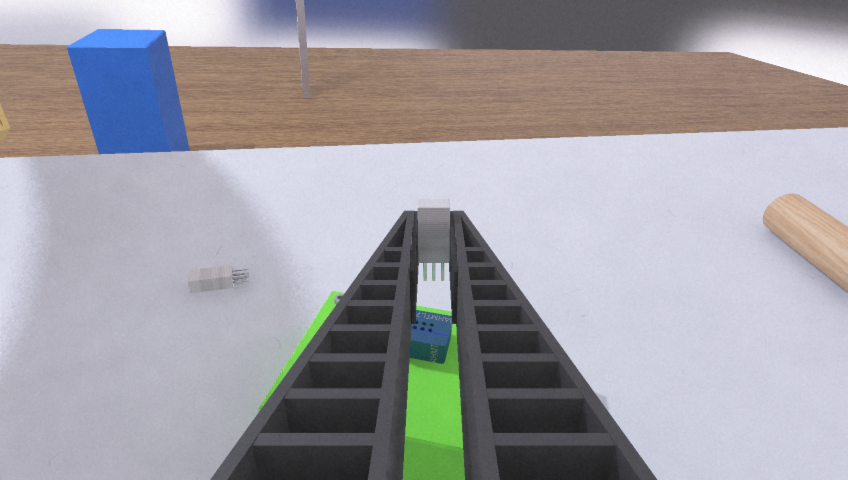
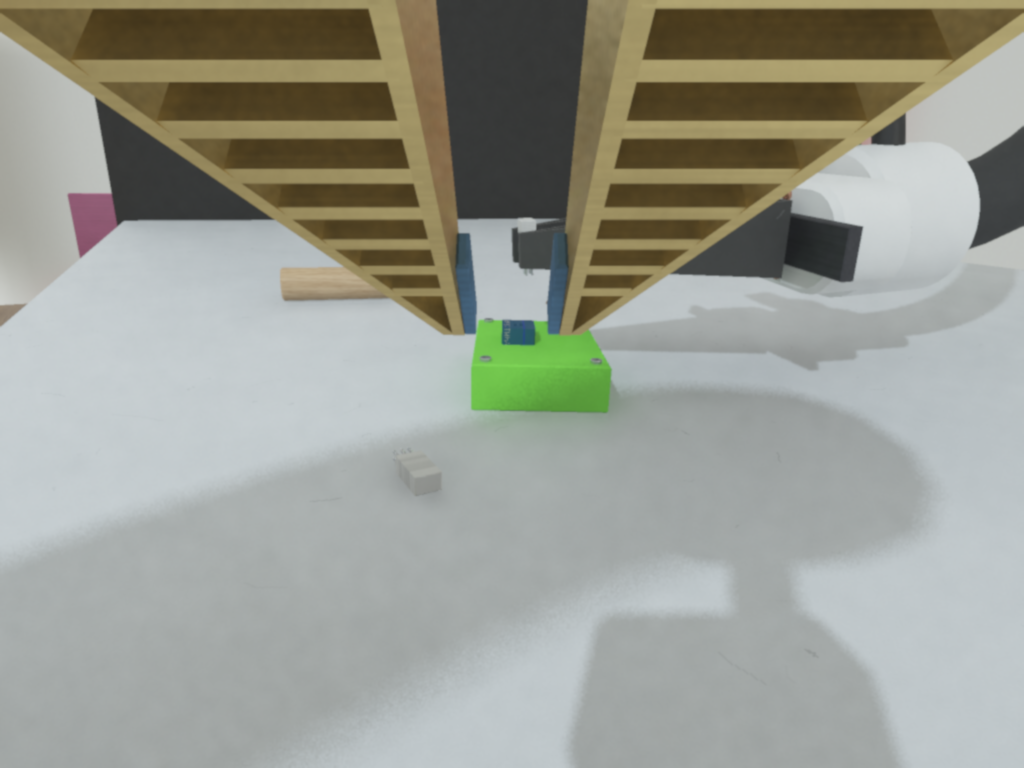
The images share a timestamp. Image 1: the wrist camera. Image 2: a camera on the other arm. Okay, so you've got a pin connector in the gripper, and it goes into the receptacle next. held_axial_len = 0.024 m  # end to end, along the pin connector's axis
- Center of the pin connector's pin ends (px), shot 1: (433, 277)
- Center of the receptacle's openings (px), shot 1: (423, 326)
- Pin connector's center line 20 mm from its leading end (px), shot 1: (433, 215)
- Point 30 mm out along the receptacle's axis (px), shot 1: (428, 247)
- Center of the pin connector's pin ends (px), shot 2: (528, 274)
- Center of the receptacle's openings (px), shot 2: (518, 324)
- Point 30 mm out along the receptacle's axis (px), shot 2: (520, 256)
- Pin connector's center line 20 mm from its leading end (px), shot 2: (526, 228)
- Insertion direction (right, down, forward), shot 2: [-0.03, 0.95, 0.32]
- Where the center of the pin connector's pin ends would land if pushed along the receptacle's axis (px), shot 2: (526, 322)
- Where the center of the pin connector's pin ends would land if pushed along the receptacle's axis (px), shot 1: (429, 335)
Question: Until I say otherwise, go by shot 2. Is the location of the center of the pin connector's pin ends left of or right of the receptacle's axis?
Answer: Right
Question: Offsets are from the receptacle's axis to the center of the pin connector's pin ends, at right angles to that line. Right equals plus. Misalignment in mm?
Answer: 3.6 mm
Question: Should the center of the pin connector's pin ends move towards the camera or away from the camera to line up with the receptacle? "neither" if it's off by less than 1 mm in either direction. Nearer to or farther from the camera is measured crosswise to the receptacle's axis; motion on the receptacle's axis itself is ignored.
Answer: Towards
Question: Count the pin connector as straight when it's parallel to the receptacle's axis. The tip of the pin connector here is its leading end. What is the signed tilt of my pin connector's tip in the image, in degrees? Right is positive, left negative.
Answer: 4°
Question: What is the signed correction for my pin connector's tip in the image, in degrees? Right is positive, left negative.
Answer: -4°
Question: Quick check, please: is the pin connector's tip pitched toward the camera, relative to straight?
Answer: No
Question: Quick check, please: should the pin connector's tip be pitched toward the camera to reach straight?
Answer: Yes
